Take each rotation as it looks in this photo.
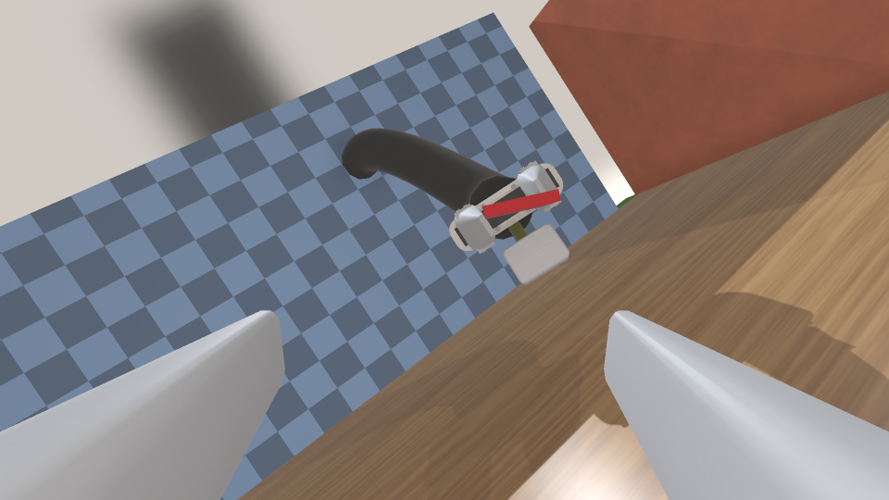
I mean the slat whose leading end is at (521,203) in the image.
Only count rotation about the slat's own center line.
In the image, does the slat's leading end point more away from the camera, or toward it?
Toward

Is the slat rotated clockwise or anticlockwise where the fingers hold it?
Clockwise
